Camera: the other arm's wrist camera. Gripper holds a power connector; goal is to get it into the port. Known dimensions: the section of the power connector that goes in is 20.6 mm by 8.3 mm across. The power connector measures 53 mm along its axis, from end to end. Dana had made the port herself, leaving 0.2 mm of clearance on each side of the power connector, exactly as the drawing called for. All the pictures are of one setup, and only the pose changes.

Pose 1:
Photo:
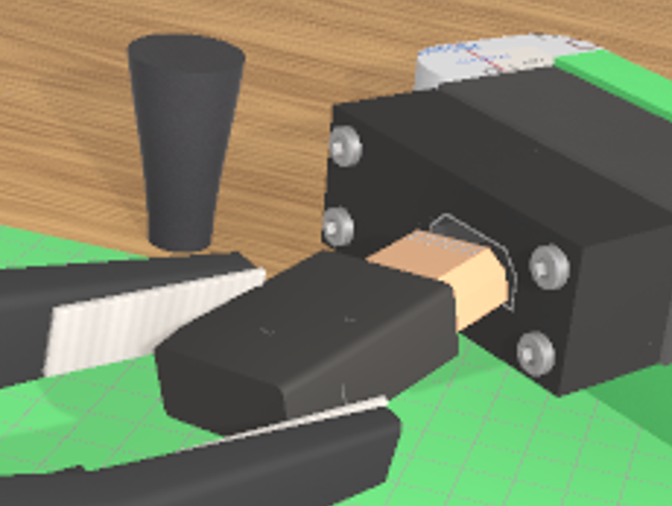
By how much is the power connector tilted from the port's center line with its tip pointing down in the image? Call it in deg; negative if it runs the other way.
-12
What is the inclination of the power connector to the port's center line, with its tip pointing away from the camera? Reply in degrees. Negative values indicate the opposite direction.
7
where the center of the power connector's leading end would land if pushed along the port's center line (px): (471, 258)

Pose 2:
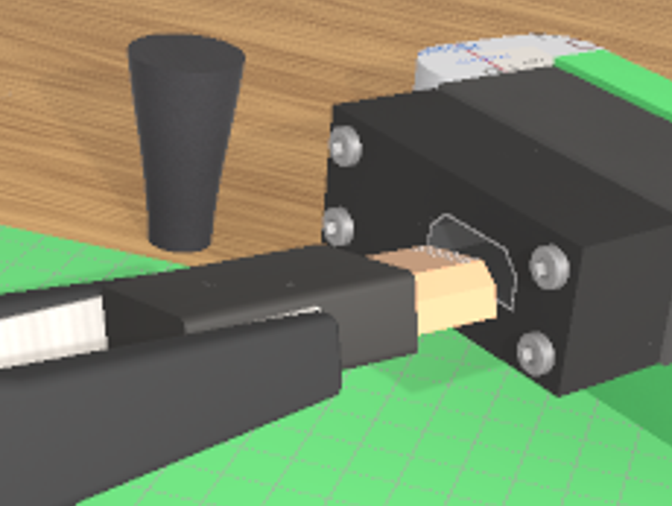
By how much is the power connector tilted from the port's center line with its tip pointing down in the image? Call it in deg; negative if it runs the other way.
2
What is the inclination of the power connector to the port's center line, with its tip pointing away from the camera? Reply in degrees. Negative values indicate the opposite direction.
-3
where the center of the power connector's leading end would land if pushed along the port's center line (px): (499, 267)

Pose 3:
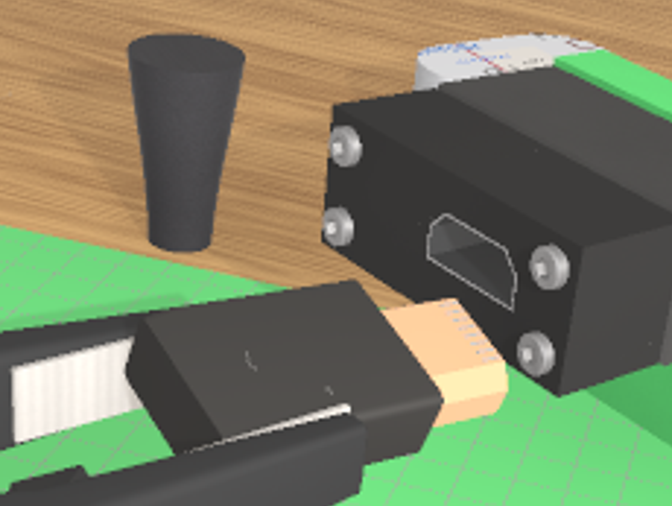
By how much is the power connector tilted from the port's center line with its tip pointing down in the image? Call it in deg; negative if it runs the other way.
4
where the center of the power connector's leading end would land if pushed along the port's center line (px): (512, 335)

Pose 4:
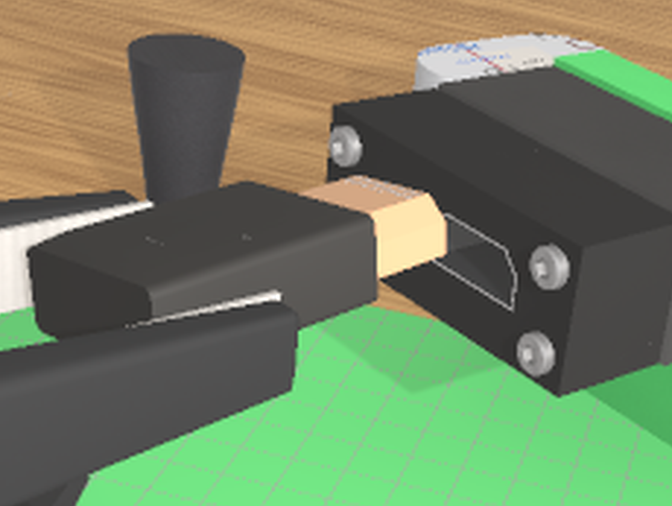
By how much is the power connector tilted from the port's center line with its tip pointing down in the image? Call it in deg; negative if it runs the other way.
-4
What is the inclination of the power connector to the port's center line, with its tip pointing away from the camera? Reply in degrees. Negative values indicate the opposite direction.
6
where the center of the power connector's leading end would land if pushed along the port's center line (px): (518, 184)

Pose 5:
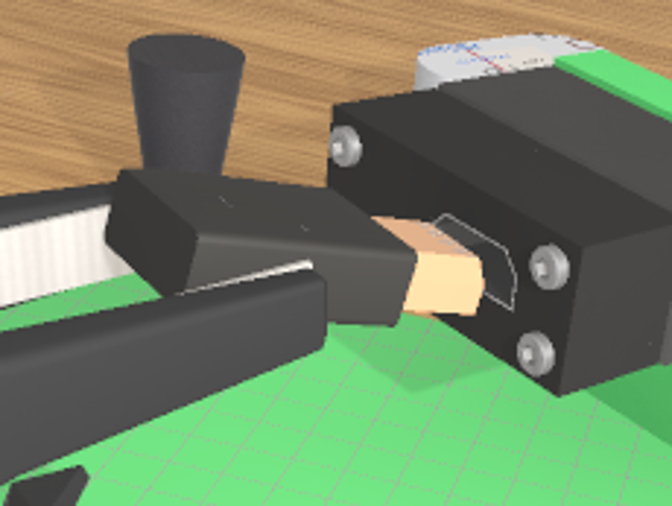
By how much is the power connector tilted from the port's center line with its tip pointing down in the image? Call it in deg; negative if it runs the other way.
15
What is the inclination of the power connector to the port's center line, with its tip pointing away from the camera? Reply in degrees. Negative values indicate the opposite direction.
2
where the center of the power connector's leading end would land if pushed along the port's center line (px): (471, 257)

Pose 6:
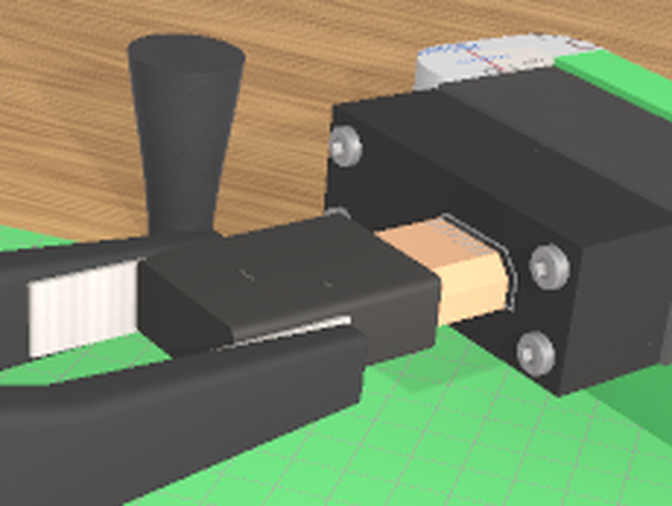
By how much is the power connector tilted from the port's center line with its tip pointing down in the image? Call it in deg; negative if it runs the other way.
0
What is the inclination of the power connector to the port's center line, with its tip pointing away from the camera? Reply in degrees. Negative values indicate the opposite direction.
0
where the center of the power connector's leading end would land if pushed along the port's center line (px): (471, 257)

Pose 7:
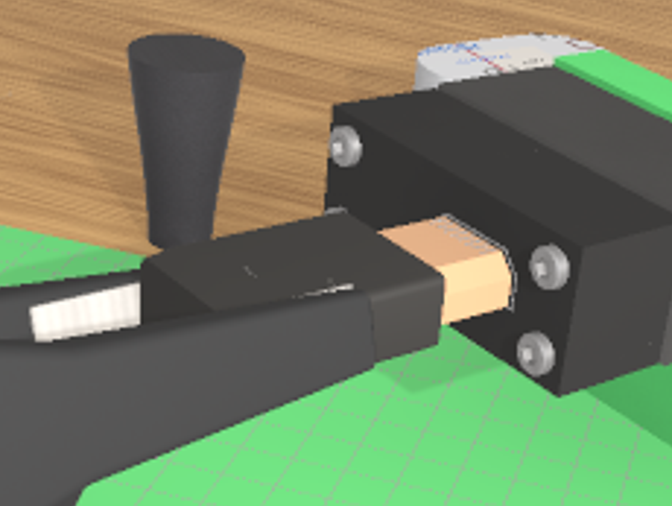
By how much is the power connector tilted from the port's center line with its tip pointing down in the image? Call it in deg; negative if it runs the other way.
0
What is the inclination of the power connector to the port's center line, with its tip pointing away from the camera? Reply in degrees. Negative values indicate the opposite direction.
0
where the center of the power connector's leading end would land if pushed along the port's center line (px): (471, 256)

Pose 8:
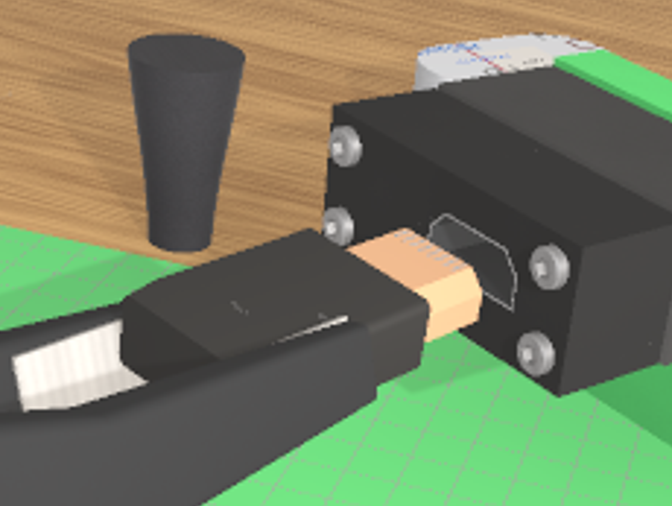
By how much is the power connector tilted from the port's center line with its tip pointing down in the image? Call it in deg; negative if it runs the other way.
-5
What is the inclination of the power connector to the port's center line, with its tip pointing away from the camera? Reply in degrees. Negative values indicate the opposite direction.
7
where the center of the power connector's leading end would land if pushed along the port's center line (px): (463, 262)
